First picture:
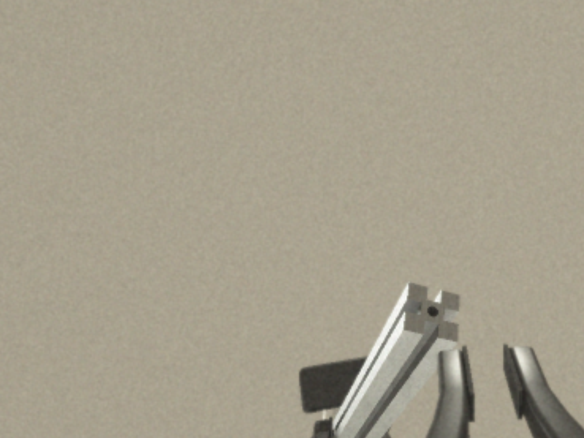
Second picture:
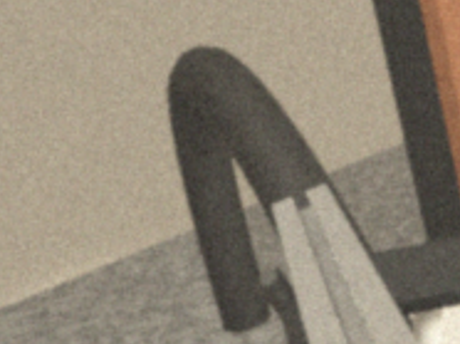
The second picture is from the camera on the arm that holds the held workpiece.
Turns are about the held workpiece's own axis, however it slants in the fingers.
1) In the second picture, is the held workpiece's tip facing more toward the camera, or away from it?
Away
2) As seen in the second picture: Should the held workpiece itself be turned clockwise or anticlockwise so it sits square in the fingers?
Clockwise
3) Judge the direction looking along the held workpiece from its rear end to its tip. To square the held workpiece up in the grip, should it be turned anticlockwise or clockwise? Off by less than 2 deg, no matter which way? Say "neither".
Clockwise
